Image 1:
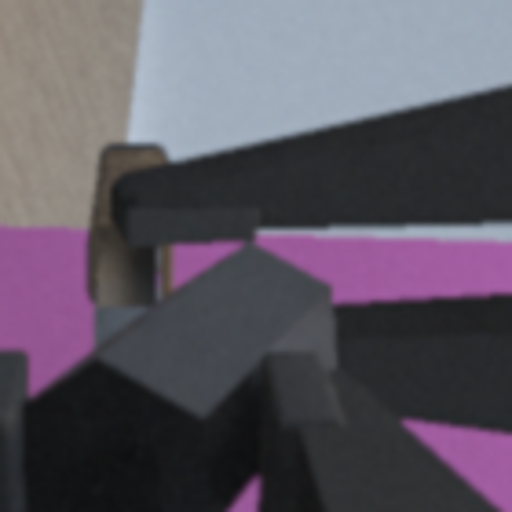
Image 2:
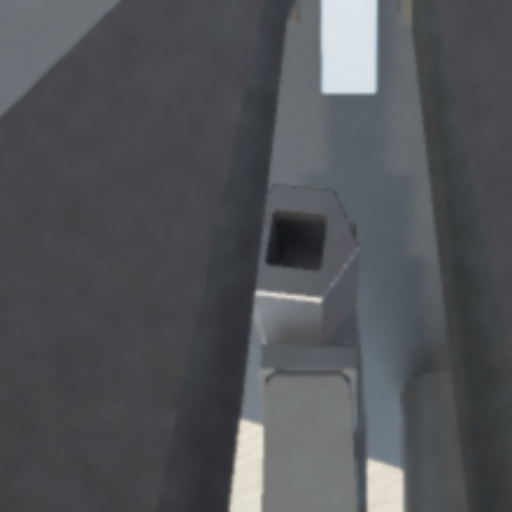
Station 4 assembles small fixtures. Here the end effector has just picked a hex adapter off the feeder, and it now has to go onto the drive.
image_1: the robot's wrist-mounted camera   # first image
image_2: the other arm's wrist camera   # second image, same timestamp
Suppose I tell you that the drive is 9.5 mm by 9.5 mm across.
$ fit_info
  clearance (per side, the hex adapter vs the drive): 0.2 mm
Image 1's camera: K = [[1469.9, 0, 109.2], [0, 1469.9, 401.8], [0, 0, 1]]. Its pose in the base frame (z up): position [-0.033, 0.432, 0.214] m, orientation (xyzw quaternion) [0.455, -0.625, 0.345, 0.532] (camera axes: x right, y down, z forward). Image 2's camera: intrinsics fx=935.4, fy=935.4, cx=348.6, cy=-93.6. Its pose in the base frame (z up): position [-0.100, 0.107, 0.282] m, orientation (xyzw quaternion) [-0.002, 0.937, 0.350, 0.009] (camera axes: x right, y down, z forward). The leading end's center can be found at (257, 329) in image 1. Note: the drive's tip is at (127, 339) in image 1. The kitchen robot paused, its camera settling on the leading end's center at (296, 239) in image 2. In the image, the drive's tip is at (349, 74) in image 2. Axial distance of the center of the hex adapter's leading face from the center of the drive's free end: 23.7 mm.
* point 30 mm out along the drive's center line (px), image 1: (123, 416)
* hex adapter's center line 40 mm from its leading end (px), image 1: (144, 438)
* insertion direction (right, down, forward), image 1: [0.02, -0.35, 0.94]
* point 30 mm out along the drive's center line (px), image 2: (349, 193)
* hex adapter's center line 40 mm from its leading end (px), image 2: (302, 307)
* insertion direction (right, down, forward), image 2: [0.00, -0.86, -0.51]
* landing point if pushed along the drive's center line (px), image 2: (292, 141)
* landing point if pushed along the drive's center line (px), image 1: (245, 277)

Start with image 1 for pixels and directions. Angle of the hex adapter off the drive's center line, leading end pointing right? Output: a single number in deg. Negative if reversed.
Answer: 20

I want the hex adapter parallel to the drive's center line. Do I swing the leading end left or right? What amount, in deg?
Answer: left, 20°

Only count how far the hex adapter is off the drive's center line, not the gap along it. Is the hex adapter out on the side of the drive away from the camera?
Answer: No

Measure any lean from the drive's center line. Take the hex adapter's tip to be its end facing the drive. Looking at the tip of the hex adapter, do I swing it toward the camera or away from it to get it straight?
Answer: Toward

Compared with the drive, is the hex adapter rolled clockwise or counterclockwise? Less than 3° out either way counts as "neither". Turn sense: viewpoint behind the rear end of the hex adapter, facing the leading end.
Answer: counterclockwise
